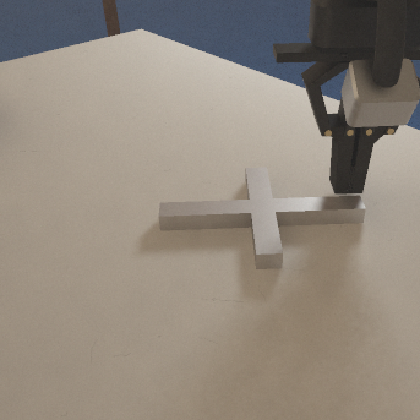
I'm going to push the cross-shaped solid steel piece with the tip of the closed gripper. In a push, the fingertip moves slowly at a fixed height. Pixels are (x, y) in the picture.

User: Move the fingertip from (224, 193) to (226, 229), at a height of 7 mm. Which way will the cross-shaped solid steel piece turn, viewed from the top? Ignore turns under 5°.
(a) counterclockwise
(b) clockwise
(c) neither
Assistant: a
